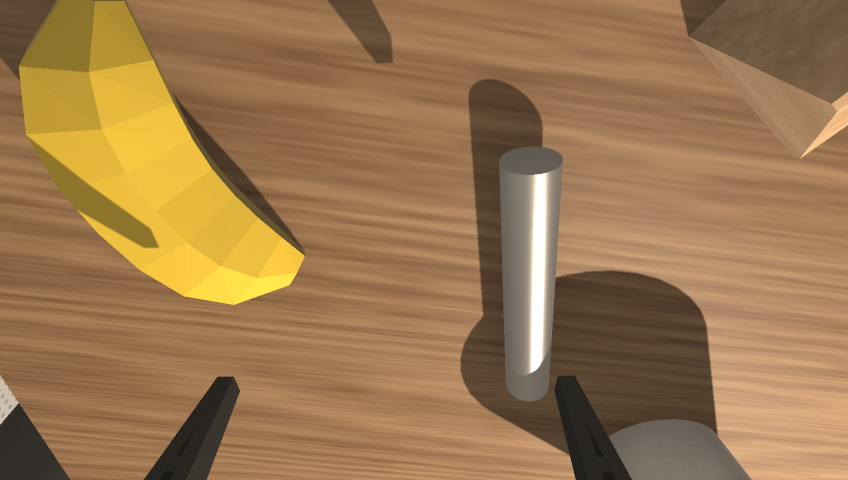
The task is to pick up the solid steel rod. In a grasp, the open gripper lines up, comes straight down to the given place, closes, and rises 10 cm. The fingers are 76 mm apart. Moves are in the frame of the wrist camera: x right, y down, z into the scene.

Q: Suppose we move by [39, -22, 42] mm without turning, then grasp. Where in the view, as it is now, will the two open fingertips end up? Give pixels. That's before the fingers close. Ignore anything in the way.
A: [405, 278] and [635, 276]

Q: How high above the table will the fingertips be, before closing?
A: 7 mm

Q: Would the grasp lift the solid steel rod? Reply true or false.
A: true
